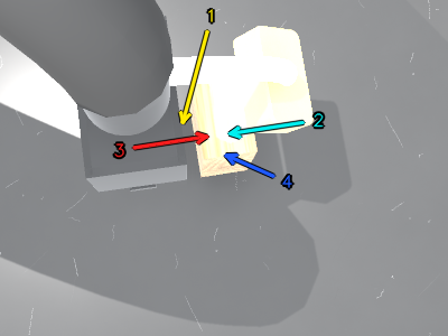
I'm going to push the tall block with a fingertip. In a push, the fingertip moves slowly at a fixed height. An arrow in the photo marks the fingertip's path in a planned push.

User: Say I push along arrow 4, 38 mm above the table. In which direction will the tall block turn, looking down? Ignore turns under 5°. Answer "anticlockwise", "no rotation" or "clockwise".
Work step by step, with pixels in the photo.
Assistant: The push goes from (273, 176) to (226, 155).
In the photo, it goes mostly left.
The center of mass is at (220, 126).
The push's line passes below the center of mass.
Pushing left, below the center of mass, turns it clockwise.
Answer: clockwise
